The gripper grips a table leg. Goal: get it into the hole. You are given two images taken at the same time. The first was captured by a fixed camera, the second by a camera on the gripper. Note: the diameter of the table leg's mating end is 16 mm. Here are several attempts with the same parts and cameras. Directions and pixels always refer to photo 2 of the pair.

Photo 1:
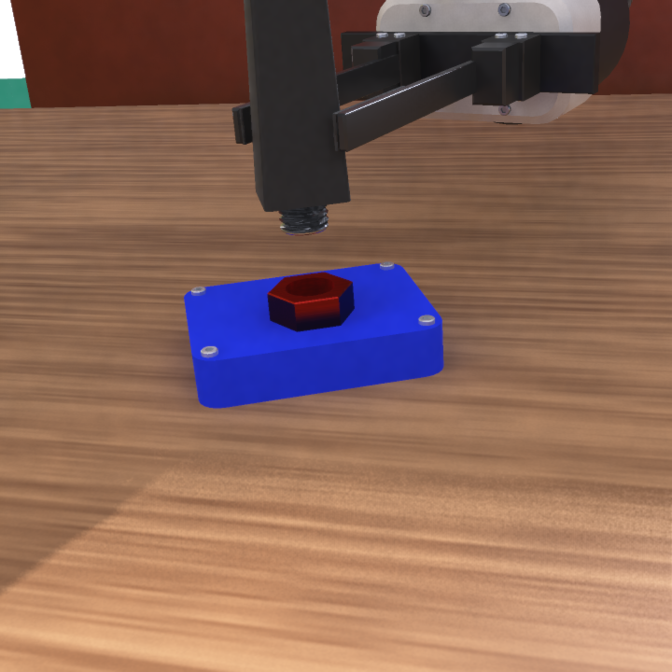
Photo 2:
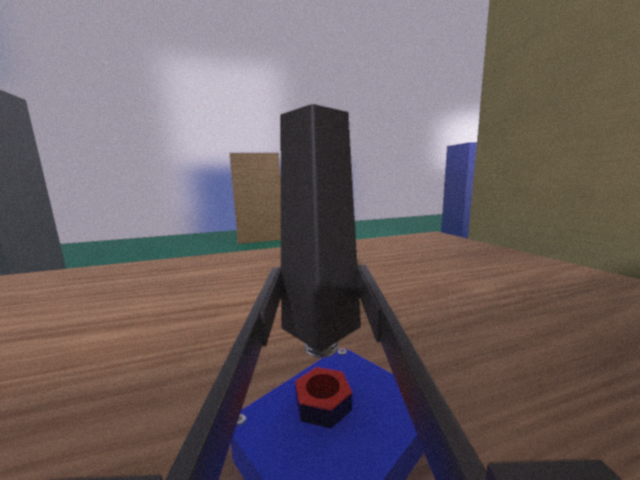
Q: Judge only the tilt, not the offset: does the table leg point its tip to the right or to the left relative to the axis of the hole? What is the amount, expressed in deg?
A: 0 degrees

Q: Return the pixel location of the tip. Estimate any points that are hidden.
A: [321, 348]

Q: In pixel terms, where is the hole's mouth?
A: [322, 385]

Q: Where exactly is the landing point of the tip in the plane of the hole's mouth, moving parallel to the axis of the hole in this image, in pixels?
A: [322, 385]

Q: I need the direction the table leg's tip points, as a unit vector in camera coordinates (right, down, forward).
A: [0.03, 0.98, 0.21]

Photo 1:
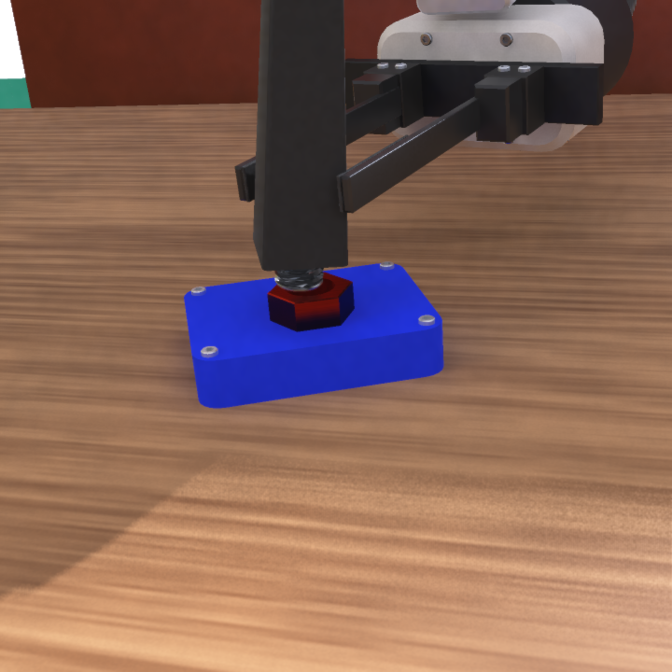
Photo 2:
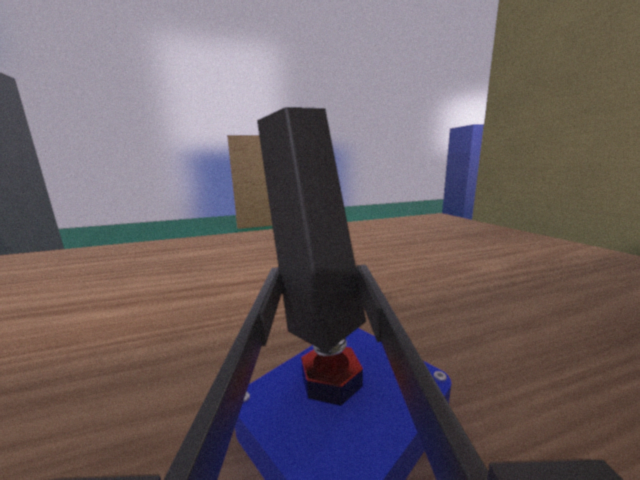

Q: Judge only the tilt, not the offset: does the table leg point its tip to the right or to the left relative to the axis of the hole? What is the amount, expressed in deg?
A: Right, 7 degrees

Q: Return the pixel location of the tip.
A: [330, 346]

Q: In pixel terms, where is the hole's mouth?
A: [331, 361]

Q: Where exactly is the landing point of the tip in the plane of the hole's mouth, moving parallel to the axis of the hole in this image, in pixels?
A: [330, 353]

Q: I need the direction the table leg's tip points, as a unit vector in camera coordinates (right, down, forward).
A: [0.15, 0.96, 0.25]

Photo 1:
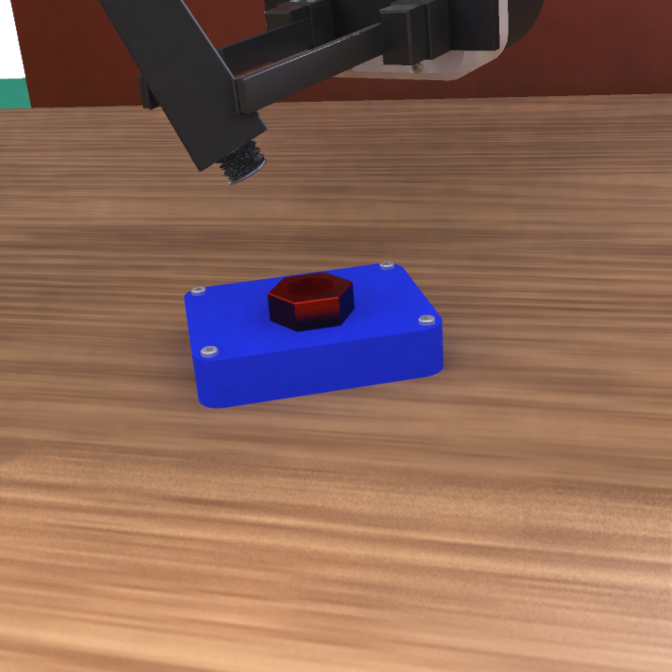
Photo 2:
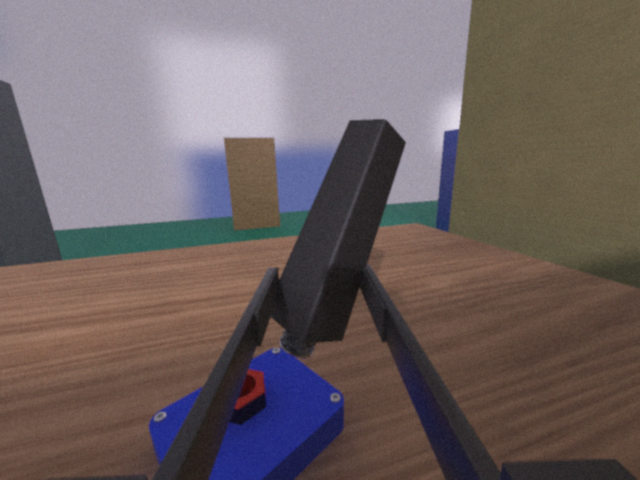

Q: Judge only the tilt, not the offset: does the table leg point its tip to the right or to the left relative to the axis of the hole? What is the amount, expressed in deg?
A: Left, 25 degrees

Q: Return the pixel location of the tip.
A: [295, 348]

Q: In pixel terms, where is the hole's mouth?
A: [239, 385]

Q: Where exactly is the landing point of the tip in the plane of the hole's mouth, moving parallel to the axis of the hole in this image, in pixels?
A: [298, 407]

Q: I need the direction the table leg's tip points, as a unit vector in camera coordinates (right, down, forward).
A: [-0.35, 0.93, 0.02]

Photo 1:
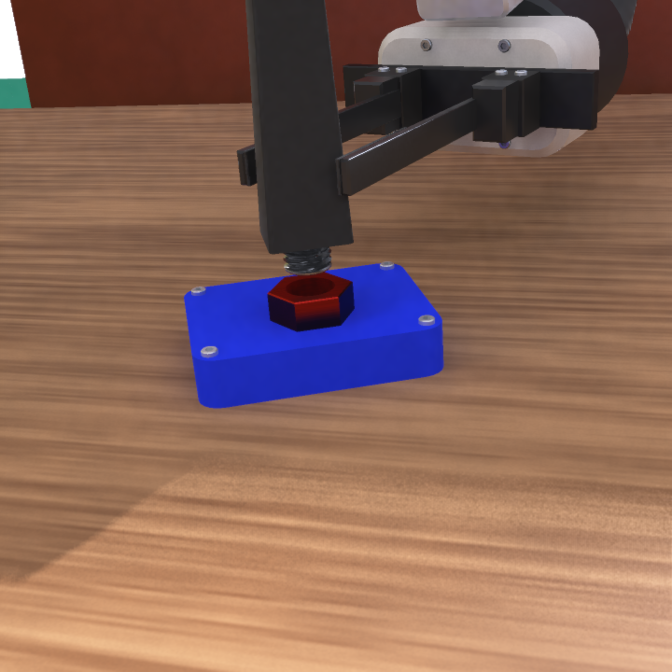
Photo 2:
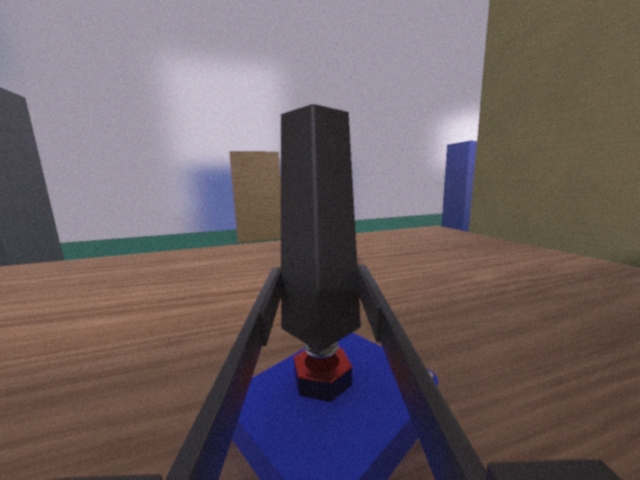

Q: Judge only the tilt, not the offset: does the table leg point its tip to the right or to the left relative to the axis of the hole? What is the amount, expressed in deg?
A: 0 degrees

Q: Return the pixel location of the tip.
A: [321, 348]

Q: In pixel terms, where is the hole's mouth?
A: [321, 360]

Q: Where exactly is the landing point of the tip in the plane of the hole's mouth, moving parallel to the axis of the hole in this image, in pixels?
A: [321, 360]

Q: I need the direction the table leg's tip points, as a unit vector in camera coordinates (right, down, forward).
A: [0.03, 0.98, 0.21]

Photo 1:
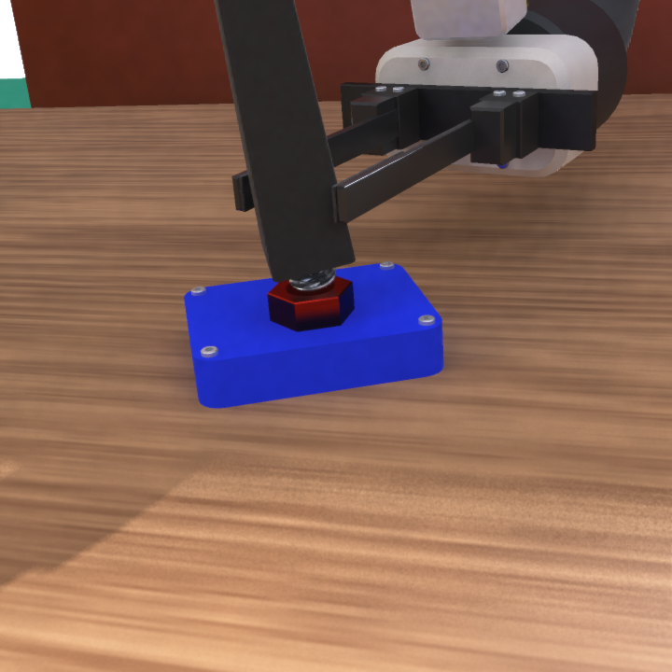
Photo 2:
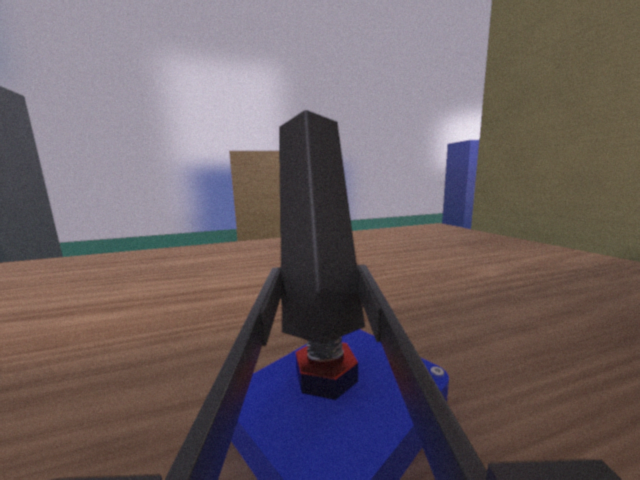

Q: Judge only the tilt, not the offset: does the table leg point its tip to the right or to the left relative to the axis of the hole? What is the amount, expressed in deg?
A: Right, 3 degrees

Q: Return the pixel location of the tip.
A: [325, 354]

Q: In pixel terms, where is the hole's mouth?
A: [325, 356]

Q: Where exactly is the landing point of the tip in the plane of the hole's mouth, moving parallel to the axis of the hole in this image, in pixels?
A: [325, 358]

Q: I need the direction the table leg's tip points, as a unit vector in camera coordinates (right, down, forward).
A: [0.07, 1.00, -0.03]

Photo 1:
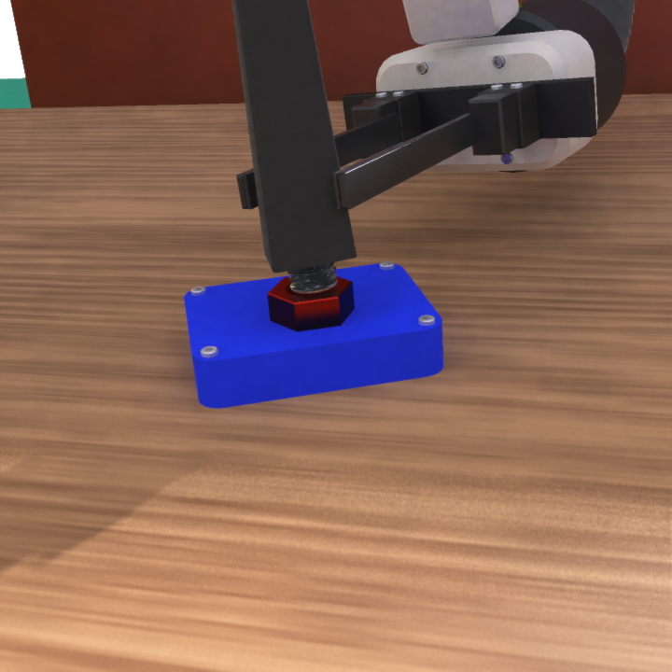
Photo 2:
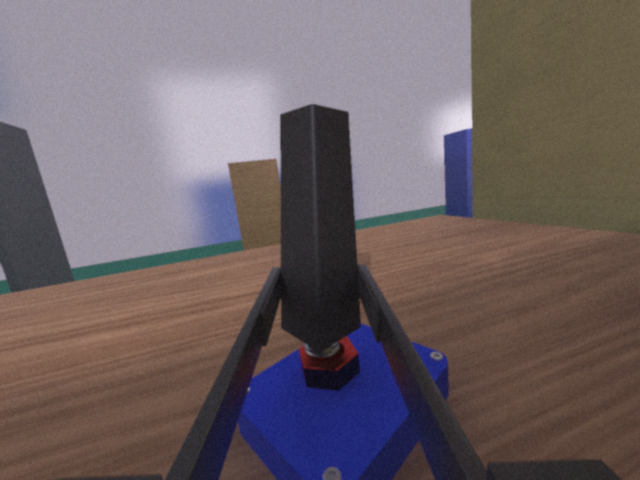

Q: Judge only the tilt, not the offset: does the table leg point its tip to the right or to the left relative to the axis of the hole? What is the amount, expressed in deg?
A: Left, 5 degrees

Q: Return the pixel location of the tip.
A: [321, 348]

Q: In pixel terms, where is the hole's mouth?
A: [327, 350]

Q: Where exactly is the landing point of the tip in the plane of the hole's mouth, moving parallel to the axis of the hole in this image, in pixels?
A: [321, 349]

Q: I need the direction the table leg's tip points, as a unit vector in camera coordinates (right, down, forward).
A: [0.03, 0.98, 0.21]
